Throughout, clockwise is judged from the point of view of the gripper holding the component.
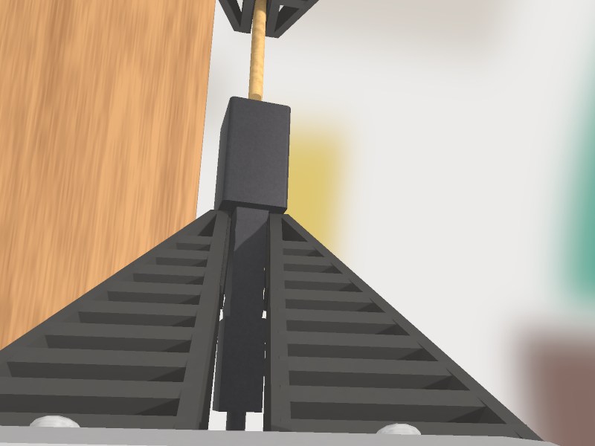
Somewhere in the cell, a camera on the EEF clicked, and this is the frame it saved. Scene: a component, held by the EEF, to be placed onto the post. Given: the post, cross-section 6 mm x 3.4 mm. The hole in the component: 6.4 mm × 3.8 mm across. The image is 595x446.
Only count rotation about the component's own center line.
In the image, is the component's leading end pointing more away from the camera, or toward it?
away

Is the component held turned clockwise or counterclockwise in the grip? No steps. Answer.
clockwise

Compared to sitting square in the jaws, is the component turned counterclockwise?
no
